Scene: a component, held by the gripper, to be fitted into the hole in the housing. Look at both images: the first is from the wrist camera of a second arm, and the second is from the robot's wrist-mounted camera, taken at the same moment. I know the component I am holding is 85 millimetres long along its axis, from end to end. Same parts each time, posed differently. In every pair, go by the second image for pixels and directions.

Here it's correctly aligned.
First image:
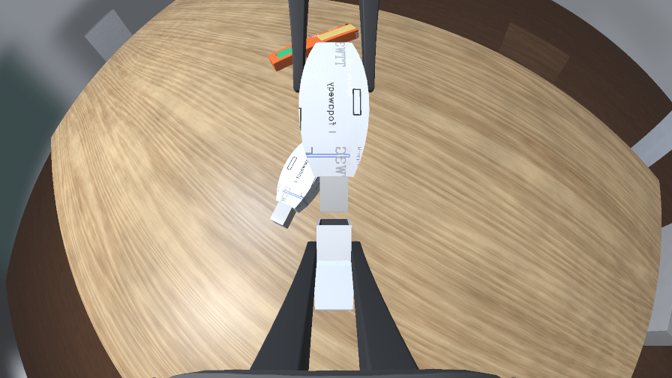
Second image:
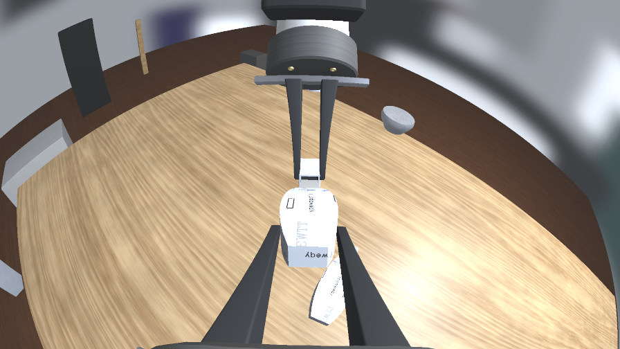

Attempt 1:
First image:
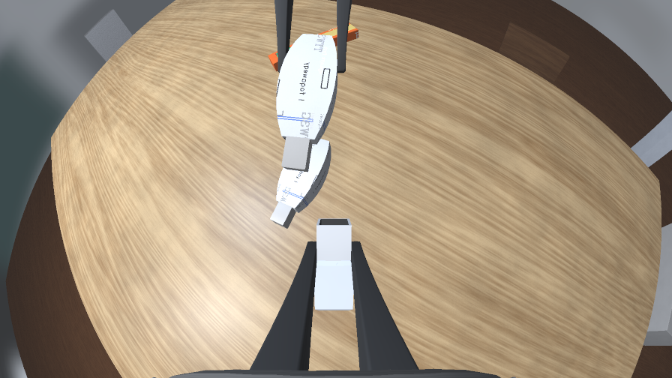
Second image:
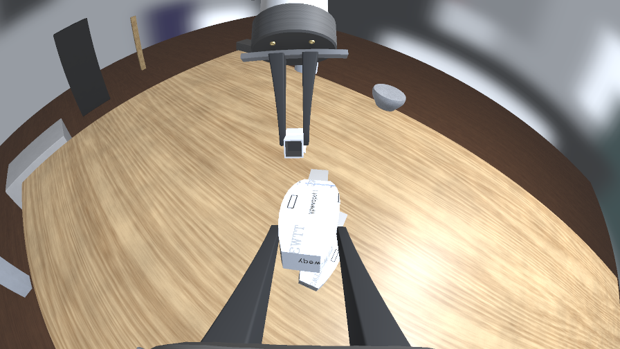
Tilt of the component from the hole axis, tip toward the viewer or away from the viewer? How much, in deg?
7° toward

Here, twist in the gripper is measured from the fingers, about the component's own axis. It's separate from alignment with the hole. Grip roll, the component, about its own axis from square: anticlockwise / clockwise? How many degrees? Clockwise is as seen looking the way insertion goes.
0°

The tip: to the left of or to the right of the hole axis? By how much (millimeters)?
23 mm right

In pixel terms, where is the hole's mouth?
(293, 148)

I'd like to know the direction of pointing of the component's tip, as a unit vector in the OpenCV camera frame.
[0.15, -0.46, 0.88]

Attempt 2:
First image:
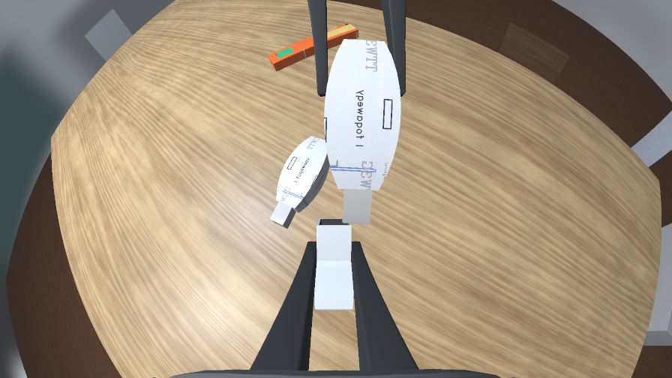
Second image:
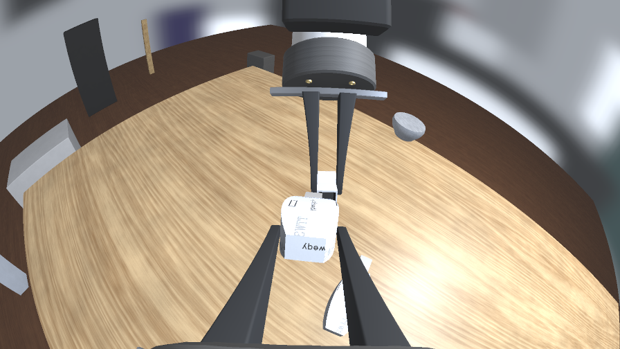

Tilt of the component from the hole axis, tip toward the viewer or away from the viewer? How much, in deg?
10° away

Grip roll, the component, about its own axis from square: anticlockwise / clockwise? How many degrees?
3° clockwise

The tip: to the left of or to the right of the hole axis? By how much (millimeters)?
11 mm left

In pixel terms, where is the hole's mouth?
(326, 200)

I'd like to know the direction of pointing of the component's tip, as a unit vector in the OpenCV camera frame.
[0.07, -0.14, 0.99]

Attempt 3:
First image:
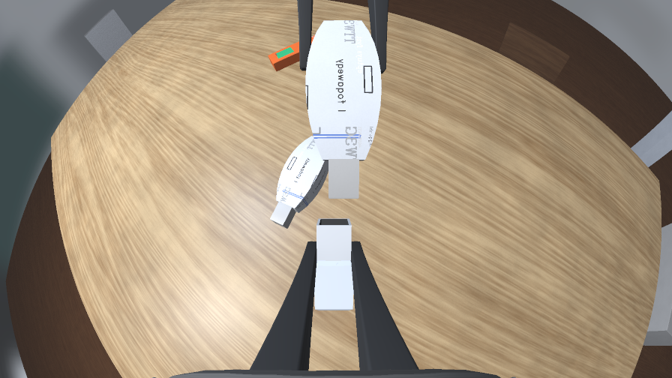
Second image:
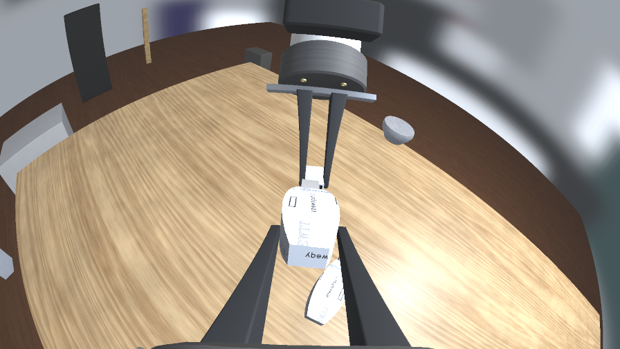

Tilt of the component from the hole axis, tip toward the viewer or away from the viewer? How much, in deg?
0°

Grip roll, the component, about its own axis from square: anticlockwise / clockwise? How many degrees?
6° clockwise

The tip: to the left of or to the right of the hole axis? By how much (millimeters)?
3 mm left

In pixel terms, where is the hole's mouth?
(313, 192)

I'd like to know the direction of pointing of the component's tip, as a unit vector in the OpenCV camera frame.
[0.01, -0.32, 0.95]
